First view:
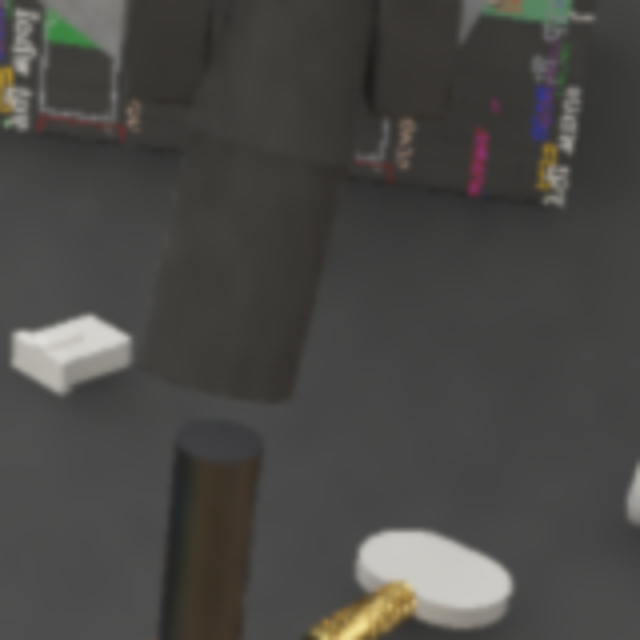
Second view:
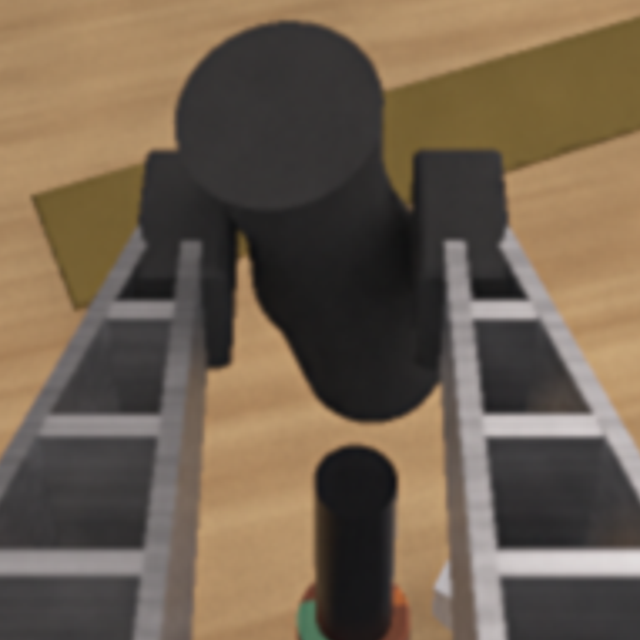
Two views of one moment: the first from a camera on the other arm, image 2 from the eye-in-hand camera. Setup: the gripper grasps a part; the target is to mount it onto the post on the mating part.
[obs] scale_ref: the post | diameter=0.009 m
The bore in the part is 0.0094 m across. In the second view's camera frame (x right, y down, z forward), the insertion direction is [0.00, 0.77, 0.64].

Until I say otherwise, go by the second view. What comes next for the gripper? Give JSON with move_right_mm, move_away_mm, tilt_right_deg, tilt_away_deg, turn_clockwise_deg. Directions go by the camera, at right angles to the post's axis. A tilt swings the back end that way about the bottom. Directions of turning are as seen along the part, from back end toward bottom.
{"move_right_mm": -1.7, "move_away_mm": -8.2, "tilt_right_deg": 9, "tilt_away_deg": 17, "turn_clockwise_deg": 0}
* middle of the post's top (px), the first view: [219, 440]
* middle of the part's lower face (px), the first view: [214, 381]
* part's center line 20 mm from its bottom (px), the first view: [262, 176]
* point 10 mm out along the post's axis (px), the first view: [228, 351]
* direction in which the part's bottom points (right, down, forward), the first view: [-0.23, 0.94, 0.24]
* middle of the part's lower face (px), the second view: [374, 352]
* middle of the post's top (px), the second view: [355, 480]
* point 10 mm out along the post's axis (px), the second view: [356, 423]
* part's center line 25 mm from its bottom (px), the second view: [335, 254]
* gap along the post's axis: 11 mm
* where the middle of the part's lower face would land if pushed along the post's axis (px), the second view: [373, 415]
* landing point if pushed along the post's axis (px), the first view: [204, 478]
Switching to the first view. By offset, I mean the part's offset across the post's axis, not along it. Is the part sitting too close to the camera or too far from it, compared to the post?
Too close
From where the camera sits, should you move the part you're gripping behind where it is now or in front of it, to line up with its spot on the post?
Behind
